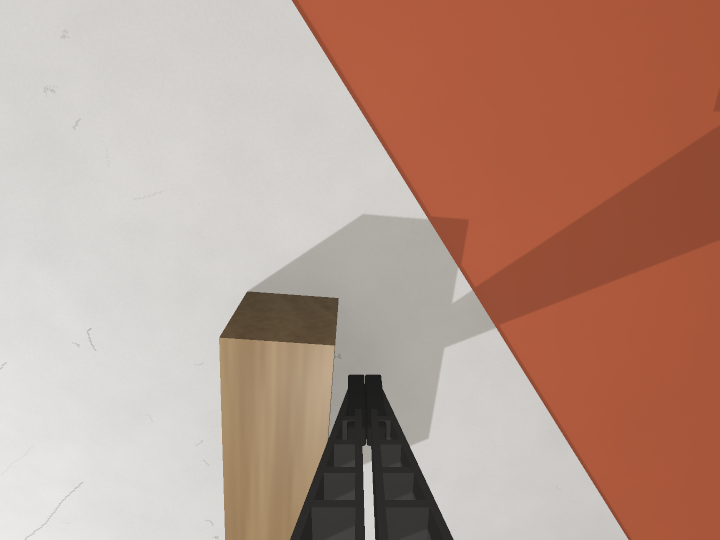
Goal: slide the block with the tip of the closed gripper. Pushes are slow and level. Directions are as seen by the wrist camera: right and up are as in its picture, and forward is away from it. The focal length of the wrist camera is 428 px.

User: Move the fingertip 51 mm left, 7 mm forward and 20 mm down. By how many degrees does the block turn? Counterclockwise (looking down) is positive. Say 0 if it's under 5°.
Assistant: 0

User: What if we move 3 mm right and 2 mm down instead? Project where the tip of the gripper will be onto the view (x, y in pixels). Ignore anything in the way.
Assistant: (371, 386)
